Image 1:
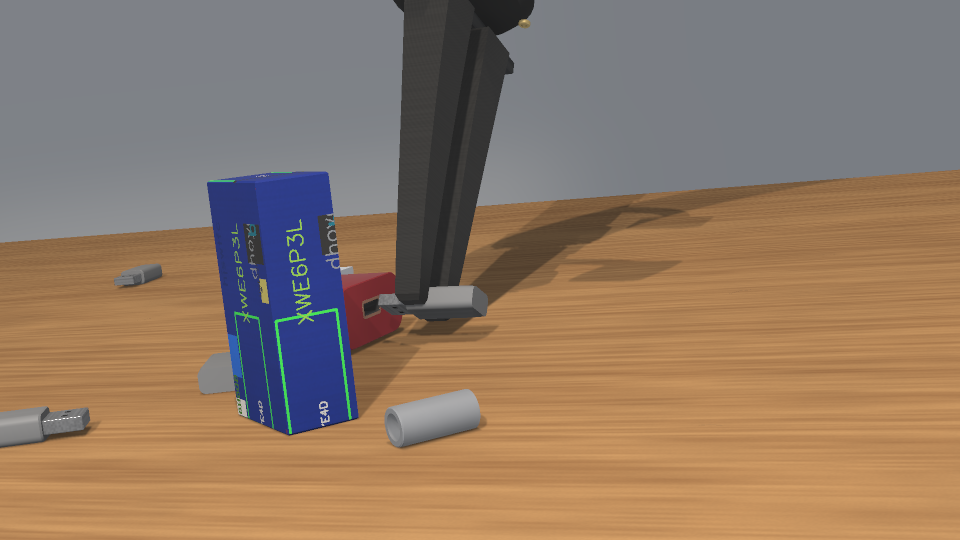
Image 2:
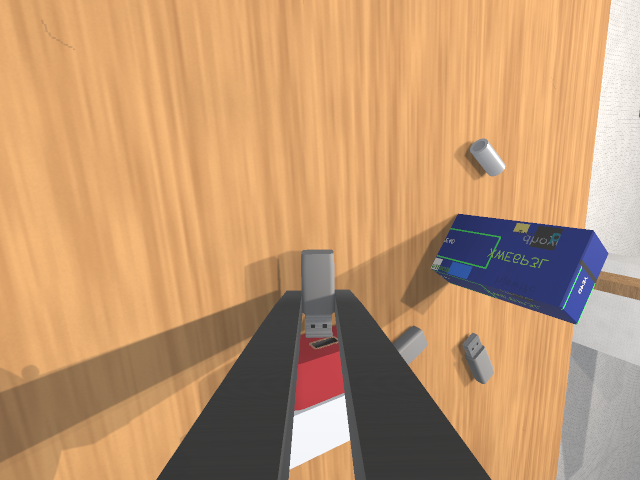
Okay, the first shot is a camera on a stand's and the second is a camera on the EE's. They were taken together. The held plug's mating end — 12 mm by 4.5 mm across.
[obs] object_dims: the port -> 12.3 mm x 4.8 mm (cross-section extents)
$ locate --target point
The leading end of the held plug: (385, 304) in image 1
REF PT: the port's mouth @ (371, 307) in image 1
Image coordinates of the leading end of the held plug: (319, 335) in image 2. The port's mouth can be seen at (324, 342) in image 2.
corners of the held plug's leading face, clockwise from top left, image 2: (306, 333), (331, 332), (332, 337), (305, 338)
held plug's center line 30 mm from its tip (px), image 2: (317, 272)
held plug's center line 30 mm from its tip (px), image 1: (456, 302)
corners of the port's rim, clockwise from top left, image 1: (363, 304), (378, 298), (379, 310), (364, 316)
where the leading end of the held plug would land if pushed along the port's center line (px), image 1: (375, 305)
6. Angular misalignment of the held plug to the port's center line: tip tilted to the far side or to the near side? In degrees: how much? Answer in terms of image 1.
0°
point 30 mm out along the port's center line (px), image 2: (323, 280)
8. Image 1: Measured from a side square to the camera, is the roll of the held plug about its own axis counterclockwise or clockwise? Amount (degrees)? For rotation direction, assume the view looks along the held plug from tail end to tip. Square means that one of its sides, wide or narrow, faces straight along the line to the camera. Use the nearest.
clockwise, 20°
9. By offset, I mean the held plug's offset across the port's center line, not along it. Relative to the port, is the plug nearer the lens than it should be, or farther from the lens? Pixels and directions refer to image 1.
Farther
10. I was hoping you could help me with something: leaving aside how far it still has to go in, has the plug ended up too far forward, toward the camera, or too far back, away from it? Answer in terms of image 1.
back
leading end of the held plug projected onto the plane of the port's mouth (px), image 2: (319, 344)
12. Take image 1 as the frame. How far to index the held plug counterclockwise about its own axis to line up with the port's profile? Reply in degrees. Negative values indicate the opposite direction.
30
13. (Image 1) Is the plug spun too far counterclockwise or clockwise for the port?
Clockwise
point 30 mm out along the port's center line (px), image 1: (442, 304)
